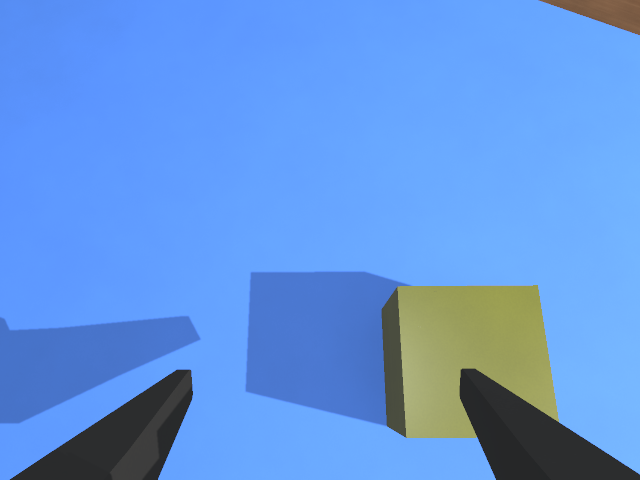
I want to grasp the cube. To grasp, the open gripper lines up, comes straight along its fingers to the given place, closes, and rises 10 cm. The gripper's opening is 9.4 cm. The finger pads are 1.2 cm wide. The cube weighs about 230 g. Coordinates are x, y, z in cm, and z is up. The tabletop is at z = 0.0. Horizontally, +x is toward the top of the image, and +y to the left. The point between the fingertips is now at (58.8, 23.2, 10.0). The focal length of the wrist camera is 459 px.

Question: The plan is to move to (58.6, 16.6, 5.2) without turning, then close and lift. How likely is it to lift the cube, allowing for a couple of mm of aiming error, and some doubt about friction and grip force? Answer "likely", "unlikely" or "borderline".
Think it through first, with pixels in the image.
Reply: Open fingertips: (368, 387) and (579, 386)
Their height above the table: 5.2 cm
Way in: clear.
The fingers overlap it by 1.6 cm from their tips.
Width at the pads: 6.2 cm
Once gripped, the pads press on it head-on.
Weight: about 230 g
Center of mass: (455, 362)
The pads can hold that.
Answer: likely
